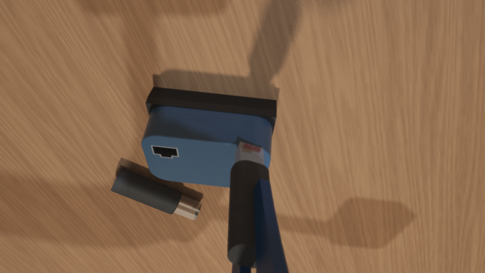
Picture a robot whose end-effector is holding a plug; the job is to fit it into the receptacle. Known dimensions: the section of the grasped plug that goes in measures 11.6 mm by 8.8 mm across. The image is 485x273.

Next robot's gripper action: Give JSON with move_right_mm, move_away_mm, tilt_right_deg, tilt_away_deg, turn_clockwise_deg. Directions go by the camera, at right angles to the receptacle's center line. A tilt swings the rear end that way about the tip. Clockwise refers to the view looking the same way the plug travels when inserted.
{"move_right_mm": -39.9, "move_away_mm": 17.0, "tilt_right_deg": -2, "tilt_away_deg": 18, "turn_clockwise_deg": -17}
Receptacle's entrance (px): (165, 151)
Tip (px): (249, 149)
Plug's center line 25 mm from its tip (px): (250, 188)
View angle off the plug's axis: 40°
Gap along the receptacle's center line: 1 mm
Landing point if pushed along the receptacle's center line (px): (249, 147)
